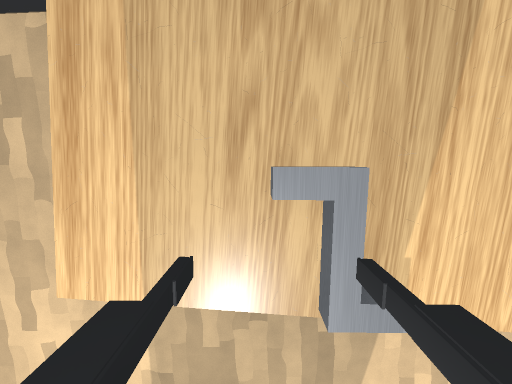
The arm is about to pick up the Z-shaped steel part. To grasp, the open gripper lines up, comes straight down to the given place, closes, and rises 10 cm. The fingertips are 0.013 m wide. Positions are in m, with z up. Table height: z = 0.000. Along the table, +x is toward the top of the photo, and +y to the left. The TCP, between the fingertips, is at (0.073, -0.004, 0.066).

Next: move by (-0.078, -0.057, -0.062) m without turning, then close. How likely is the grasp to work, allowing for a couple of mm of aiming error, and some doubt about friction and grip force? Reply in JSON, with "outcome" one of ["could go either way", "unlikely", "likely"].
{"outcome": "unlikely"}

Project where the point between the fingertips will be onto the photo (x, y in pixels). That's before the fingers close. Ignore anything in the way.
(333, 319)

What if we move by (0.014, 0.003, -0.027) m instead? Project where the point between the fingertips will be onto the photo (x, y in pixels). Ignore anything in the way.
(268, 230)
